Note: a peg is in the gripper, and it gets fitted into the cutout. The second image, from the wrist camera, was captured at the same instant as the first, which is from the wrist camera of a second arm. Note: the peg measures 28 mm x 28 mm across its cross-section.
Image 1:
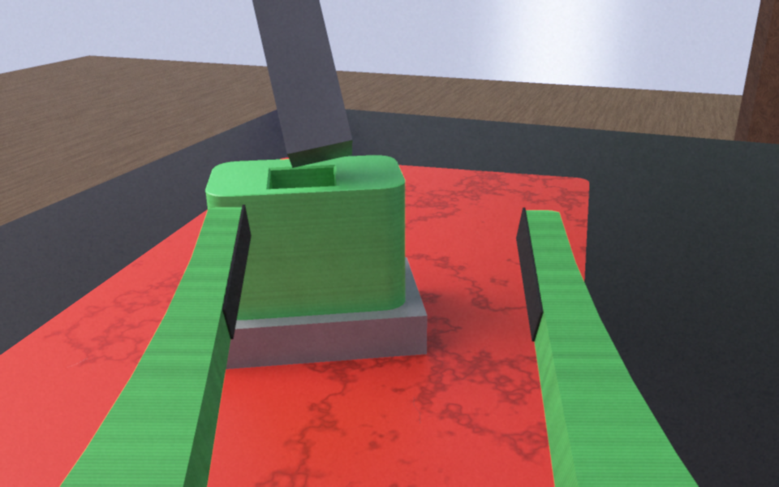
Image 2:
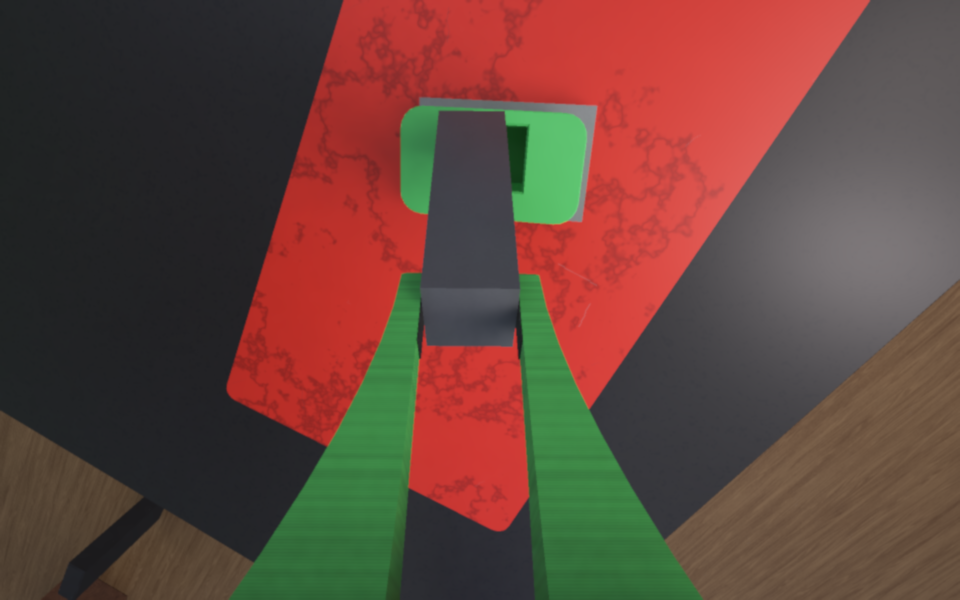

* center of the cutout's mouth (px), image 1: (302, 176)
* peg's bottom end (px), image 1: (321, 154)
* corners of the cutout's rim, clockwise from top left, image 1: (270, 168), (333, 165), (337, 185), (268, 188)
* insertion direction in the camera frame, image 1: [0.01, 0.91, 0.41]
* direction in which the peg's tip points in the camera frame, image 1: [0.23, 0.97, -0.08]
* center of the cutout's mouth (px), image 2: (493, 157)
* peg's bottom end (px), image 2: (471, 140)
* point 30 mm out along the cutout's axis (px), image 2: (484, 160)
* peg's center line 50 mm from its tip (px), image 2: (470, 211)
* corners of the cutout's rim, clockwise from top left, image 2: (463, 122), (527, 126), (521, 192), (460, 187)
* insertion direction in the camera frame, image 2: [0.16, -0.32, 0.93]
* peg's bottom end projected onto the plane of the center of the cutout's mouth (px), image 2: (475, 140)
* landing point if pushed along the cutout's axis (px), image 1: (322, 180)
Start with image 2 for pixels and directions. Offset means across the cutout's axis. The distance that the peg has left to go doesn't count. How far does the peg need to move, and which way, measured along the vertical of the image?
8 mm toward the bottom
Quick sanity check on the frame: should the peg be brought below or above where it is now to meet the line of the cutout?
Below
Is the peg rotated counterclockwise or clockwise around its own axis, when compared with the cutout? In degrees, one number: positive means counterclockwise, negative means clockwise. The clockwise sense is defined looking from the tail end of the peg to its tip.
0
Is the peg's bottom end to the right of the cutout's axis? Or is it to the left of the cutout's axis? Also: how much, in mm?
left, 8 mm
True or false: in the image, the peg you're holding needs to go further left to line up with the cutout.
False
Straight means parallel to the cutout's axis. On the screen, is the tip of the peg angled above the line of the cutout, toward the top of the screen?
Yes
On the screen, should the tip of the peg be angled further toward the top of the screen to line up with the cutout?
No
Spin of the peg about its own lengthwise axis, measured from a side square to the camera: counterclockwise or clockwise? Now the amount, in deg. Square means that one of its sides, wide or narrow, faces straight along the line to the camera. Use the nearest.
0°
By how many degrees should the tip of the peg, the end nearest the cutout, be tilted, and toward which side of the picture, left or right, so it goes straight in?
8° to the right
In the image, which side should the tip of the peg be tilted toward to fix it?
Right
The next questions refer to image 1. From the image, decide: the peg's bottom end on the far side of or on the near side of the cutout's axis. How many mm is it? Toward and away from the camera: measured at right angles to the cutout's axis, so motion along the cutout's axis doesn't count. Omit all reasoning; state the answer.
near side, 7 mm
